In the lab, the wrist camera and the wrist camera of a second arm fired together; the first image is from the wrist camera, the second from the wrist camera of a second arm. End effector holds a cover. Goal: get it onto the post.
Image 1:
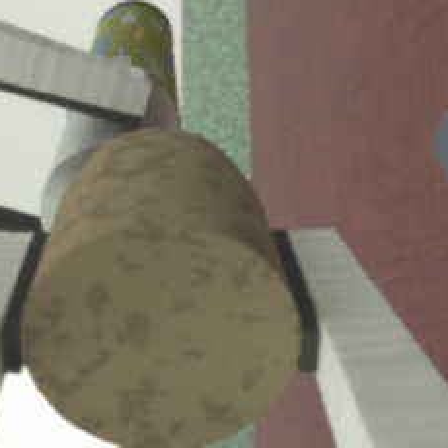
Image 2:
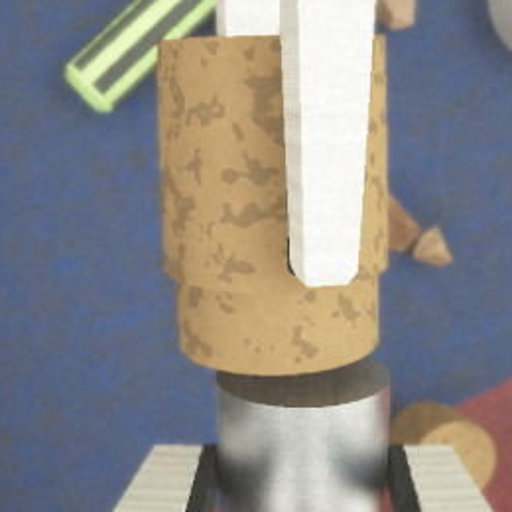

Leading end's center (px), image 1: (160, 210)
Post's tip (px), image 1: (112, 212)
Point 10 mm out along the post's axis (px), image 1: (108, 238)
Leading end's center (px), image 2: (279, 341)
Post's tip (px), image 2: (303, 375)
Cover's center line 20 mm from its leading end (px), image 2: (274, 203)
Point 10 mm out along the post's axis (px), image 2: (303, 304)
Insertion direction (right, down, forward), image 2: [0.00, 1.00, 0.01]
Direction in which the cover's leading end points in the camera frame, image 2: [0.02, 1.00, 0.02]
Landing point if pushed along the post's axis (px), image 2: (279, 358)
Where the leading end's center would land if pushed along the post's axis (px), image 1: (160, 204)

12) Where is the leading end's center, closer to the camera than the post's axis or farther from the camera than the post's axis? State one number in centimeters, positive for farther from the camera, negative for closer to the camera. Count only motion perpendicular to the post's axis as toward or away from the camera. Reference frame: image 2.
0.71

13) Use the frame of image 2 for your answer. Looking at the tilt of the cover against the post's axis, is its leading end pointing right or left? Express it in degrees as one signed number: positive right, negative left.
1

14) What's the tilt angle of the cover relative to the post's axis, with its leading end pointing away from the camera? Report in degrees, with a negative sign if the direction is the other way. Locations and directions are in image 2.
1

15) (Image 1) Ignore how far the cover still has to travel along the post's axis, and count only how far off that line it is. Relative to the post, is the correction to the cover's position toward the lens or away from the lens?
Away from the lens

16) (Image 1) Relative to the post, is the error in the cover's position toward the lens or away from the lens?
Toward the lens
